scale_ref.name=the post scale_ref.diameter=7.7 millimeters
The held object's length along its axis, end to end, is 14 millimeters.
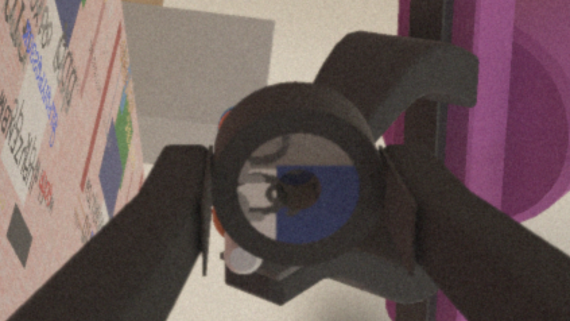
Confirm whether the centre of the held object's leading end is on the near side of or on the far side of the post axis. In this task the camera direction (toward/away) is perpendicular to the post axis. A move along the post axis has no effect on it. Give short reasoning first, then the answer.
Leading end at (293, 155), post at (243, 258)
Gap along the axis ≈ 1.6 mm
Pushed straight on, it lands at (292, 152)
Its miss has a component of 101.8 px to the near side
Scale that way ≈ 4.82 px/mm
Offset = 101.8 / 4.82 = 21.1 mm
Answer: Near side

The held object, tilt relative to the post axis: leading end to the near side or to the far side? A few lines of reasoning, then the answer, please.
If it were straight, the held object would be seen about 20° from end-on
It's seen about 25° from end-on
Its tail end leans 25 - 20 = 5° to the far side, so its leading end points to the near side
Answer: Near side

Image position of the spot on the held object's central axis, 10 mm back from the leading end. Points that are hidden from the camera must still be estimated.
(296, 179)

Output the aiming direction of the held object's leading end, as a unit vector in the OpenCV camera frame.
[0.00, -0.30, 0.96]

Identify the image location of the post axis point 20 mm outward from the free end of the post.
(243, 310)
